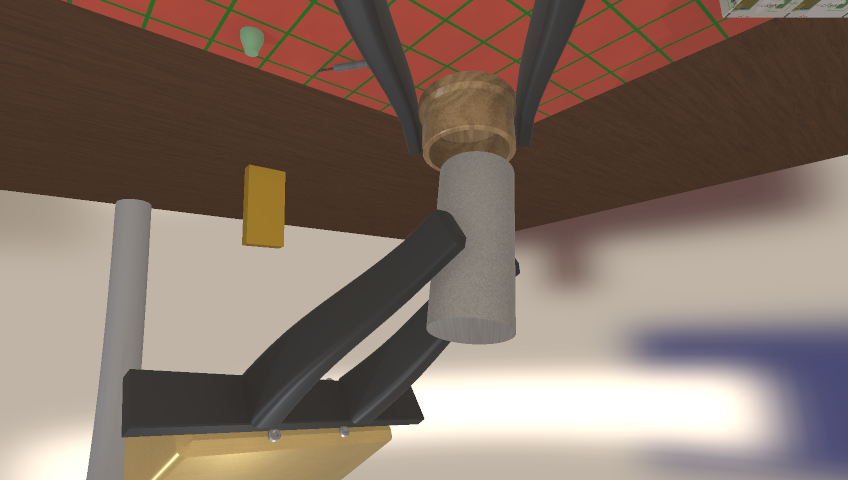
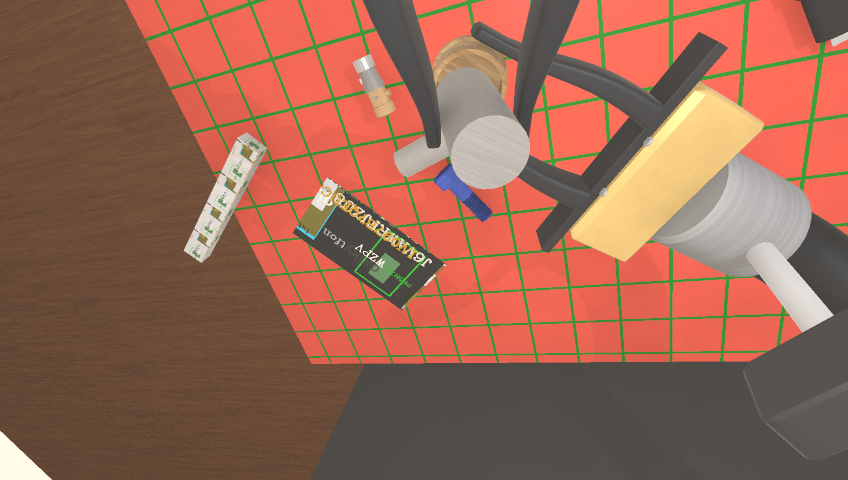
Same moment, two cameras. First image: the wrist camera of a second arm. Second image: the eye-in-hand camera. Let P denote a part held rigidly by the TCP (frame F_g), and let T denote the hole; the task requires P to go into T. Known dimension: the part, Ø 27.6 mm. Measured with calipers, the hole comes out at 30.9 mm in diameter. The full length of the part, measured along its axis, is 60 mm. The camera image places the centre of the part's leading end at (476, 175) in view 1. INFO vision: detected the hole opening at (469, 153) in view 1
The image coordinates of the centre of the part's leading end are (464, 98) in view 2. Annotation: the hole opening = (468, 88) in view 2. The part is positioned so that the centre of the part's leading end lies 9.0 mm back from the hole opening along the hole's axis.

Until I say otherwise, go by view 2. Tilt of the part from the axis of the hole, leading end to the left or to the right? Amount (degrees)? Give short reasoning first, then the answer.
Leading end at (464, 98)
50 mm back along its center line: (485, 142)
If it were straight, that would be at (463, 143)
The difference has a component of 21.6 px to the right
At about 2.76 px/mm, that's 21.6 / 2.76 = 7.8 mm
Its tail end leans asin(7.8 / 50) = 9° that way, so its leading end points to the left
Answer: 9° left

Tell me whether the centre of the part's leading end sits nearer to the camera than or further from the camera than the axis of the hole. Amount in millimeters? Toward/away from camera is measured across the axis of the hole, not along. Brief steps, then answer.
View 2: leading end at (464, 98), hole at (468, 88)
View 1: leading end at (476, 175), hole at (469, 153)
Let g be the gap along the axis, d the offset away from view 2's camera, and s the offset to the right in view 2
s ≈ -1.9 mm
In view 2 it looks 4.3 mm out along the axis: 0.29 g + 0.96 d + 0.01 s = 4.3
In view 1 it looks 8.1 mm out along the axis: 0.85 g - 0.25 d - 0.46 s = 8.1
Solving: g = 9.0 mm, d = 1.8 mm
Answer: 1.8 mm further
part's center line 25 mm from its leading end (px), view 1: (474, 233)
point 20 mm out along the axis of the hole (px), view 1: (471, 201)
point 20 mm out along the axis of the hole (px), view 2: (468, 103)
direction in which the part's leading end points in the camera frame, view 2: [-0.07, -0.58, 0.81]
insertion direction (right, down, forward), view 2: [0.08, -0.58, 0.81]
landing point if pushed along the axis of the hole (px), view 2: (464, 92)
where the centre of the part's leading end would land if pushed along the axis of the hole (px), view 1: (475, 154)
